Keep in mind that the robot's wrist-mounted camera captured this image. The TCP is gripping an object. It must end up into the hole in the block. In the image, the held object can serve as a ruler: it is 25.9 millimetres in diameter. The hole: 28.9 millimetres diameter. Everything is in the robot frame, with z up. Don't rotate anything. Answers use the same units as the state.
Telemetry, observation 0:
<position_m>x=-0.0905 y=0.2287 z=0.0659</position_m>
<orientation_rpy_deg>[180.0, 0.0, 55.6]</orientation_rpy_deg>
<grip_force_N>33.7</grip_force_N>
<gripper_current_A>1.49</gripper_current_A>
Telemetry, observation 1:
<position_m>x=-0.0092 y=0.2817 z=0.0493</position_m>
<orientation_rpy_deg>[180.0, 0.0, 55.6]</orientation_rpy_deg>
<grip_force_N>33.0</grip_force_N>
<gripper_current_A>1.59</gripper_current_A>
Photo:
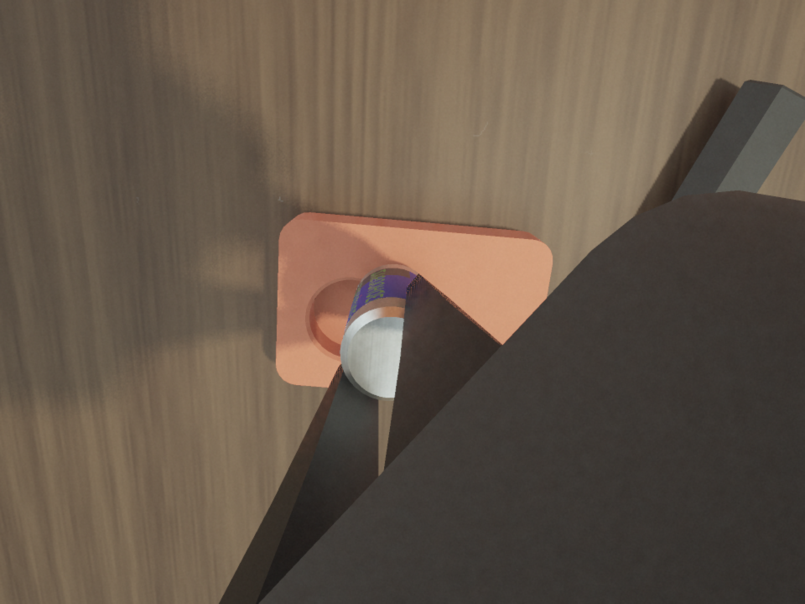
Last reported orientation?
[180.0, 0.0, 55.6]
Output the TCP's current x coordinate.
-0.0092 m
